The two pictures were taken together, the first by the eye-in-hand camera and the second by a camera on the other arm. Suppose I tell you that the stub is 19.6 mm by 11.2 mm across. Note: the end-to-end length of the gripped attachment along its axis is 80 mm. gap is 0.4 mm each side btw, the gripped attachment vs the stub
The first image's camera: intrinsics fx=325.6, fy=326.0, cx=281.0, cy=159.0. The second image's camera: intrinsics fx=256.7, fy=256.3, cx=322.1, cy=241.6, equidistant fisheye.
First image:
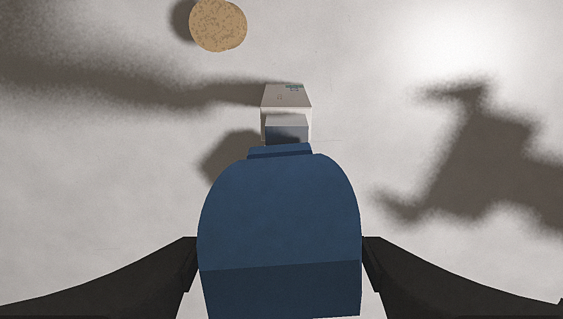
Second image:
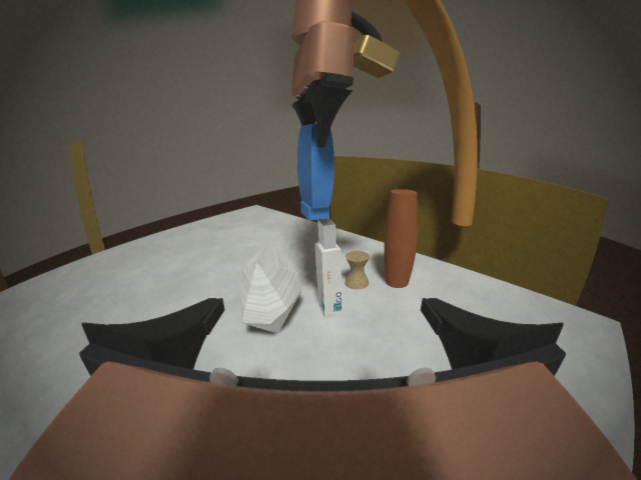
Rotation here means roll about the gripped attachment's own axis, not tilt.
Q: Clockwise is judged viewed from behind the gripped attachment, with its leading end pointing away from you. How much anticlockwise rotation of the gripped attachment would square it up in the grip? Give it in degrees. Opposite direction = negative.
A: -5
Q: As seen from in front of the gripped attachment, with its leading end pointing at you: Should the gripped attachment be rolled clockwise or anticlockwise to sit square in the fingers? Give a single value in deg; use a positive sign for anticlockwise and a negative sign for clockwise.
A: 5
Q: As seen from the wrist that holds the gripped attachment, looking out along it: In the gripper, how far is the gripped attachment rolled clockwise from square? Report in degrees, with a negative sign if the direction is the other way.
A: -5
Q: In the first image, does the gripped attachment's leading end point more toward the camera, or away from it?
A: Away
